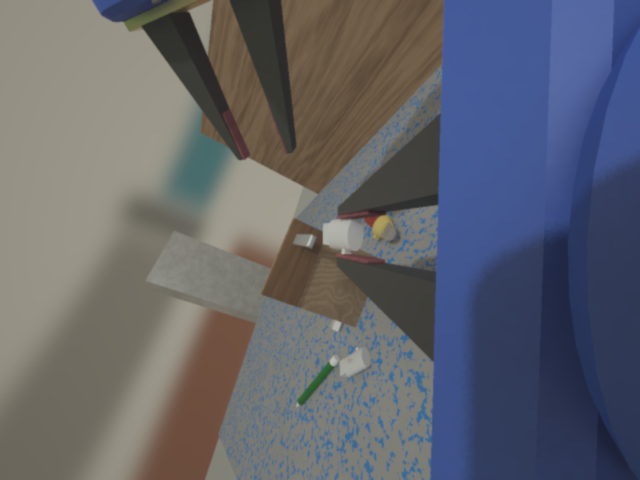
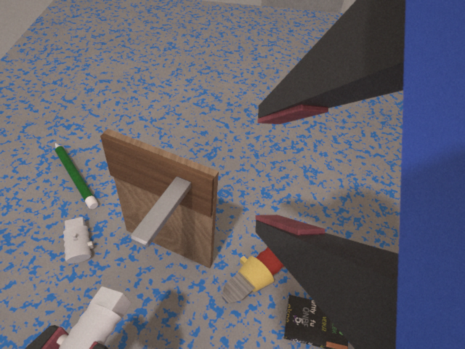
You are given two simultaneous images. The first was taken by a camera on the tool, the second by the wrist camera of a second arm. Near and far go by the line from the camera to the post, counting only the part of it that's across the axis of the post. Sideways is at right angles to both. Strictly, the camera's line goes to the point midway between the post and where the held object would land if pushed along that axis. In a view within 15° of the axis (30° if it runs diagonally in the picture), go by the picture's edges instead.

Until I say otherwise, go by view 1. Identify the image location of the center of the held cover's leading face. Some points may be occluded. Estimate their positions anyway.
(329, 234)

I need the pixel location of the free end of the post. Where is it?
(312, 241)

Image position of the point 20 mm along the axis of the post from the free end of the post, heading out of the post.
(320, 242)

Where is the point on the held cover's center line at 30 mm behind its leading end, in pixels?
(348, 234)

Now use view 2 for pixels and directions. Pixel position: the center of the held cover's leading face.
(116, 294)

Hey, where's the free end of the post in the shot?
(138, 242)

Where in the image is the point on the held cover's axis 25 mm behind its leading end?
(83, 342)

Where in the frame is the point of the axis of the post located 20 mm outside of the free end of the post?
(115, 272)

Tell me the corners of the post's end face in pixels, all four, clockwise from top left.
(130, 237), (145, 244), (146, 248), (131, 241)

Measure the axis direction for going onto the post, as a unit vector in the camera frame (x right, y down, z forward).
[0.41, -0.65, 0.64]

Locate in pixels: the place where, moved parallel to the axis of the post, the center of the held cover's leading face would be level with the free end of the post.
(149, 248)

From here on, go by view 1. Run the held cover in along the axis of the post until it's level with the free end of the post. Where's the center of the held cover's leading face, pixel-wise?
(316, 233)

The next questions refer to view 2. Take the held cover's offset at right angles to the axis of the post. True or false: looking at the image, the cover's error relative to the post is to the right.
True

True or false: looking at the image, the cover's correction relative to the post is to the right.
False

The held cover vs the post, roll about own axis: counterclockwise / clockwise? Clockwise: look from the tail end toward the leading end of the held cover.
counterclockwise

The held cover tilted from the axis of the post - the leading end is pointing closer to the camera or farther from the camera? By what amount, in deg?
closer, 2°

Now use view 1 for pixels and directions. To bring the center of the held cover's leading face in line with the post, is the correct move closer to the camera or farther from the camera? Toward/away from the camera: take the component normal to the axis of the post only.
closer

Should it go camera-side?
Yes.

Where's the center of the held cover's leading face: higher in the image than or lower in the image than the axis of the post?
higher

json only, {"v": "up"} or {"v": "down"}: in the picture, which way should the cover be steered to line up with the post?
{"v": "down"}
